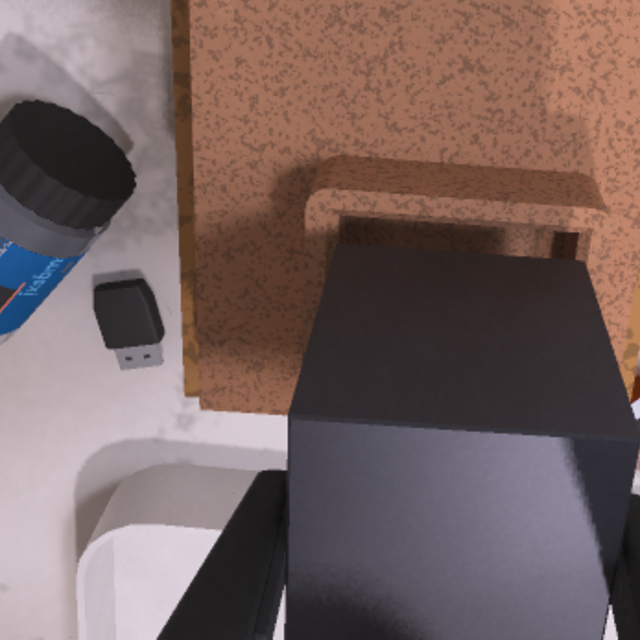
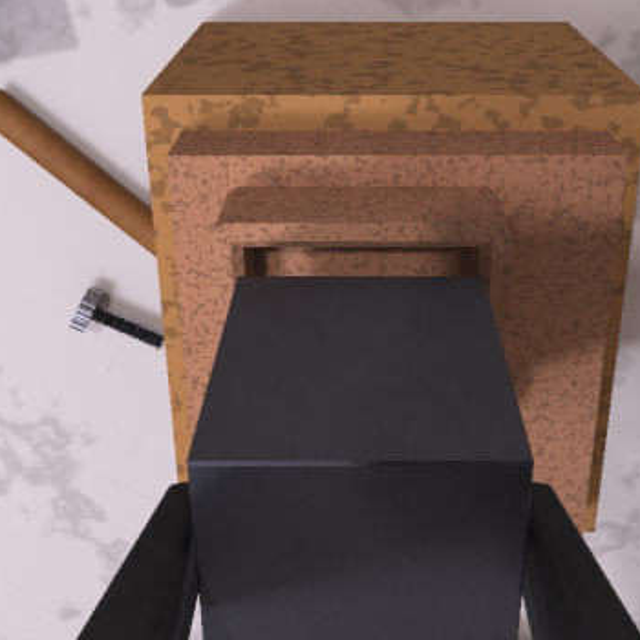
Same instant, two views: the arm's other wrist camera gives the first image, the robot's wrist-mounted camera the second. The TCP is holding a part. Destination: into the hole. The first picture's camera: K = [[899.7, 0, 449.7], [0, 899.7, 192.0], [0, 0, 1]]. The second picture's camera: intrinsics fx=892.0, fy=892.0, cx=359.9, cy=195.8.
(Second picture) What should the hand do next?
It's lined up and straight, so slide it straight in.
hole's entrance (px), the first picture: [449, 334]
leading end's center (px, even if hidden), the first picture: [451, 358]
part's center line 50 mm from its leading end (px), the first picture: [451, 564]
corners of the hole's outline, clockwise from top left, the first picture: [337, 219], [580, 237], [551, 437], [330, 423]
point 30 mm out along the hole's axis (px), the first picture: [449, 431]
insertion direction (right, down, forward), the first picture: [0.00, -0.37, 0.93]
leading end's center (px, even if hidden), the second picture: [360, 379]
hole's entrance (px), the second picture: [361, 354]
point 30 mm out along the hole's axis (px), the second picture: [361, 454]
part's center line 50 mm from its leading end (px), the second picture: [360, 592]
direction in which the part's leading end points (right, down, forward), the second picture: [0.00, -0.38, 0.93]
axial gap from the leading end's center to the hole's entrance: 8.4 mm
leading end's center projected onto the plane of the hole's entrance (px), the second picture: [360, 354]
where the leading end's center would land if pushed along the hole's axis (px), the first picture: [451, 334]
